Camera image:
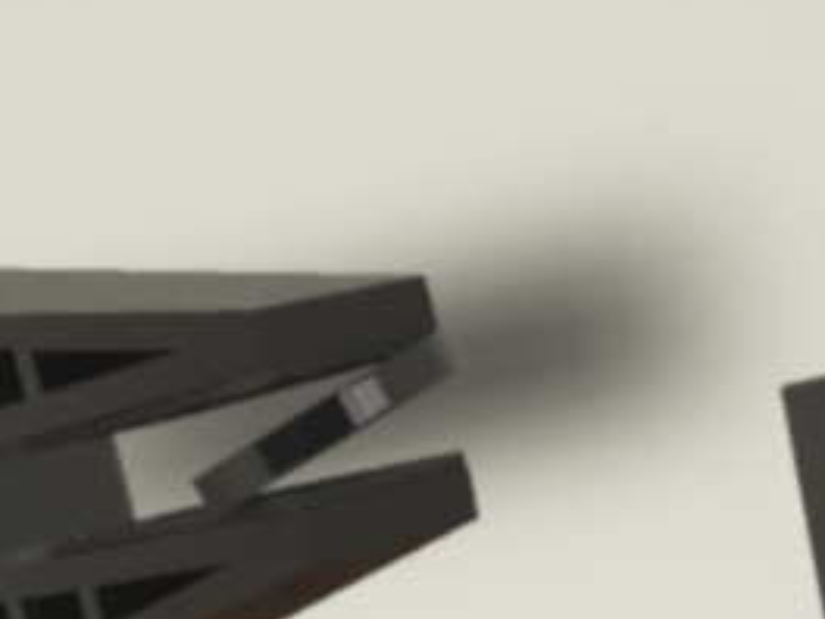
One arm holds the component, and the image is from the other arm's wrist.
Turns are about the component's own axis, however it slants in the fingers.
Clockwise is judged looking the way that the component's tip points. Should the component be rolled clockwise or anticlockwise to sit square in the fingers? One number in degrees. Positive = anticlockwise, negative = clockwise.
+17
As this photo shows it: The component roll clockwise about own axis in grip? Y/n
No
